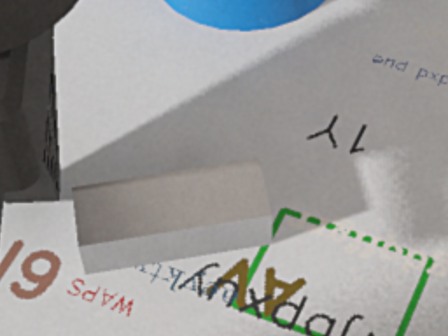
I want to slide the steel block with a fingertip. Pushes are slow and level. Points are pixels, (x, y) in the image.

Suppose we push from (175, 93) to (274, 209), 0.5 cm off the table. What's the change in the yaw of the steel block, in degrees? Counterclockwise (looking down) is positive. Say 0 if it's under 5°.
-33
